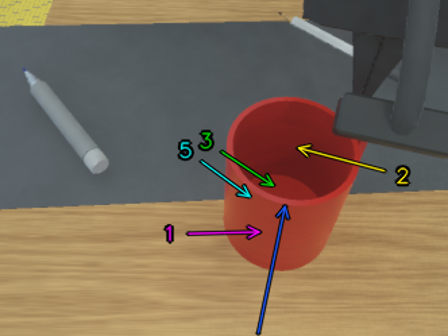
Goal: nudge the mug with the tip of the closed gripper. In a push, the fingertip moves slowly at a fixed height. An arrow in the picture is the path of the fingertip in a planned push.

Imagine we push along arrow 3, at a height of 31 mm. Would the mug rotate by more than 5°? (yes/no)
no
